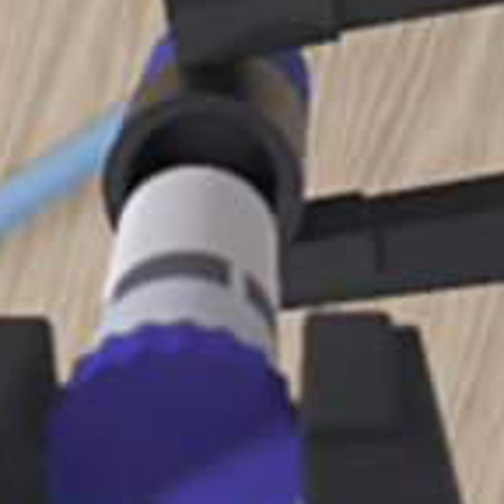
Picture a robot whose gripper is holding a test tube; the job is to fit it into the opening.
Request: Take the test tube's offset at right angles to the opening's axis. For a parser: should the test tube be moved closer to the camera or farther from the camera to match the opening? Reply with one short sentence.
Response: It should be moved farther from the camera.
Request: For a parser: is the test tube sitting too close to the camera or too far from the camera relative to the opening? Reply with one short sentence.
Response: It is too close to the camera.
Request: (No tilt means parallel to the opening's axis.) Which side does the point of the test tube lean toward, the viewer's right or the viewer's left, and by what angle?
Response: The viewer's left, 2°
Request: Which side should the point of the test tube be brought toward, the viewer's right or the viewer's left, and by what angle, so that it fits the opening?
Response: The viewer's right, 2°
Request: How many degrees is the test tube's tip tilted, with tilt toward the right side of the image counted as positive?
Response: -2°
